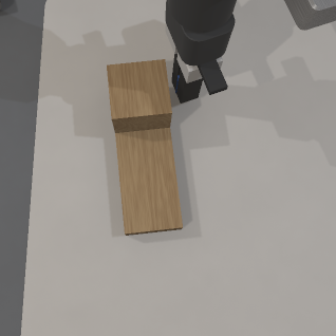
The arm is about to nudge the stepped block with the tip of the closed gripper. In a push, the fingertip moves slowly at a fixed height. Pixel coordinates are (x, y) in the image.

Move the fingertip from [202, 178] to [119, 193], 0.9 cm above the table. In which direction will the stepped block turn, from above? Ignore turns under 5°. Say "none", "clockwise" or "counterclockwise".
clockwise
